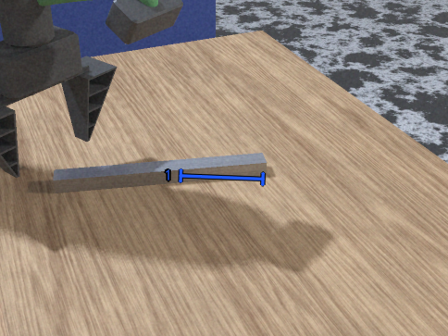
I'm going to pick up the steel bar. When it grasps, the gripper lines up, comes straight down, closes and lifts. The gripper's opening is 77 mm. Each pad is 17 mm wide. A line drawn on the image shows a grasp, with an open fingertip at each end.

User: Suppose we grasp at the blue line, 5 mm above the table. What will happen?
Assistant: A finger hits the steel bar on the way in.
